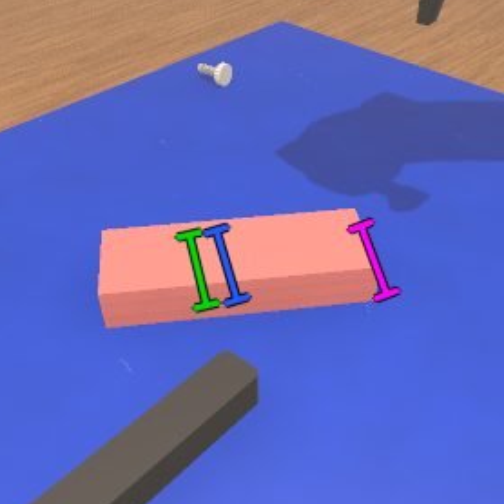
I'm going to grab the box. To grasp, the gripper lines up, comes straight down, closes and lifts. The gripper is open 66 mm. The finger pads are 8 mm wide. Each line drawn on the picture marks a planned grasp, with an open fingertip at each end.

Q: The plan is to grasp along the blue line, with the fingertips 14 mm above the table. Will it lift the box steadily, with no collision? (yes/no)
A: yes
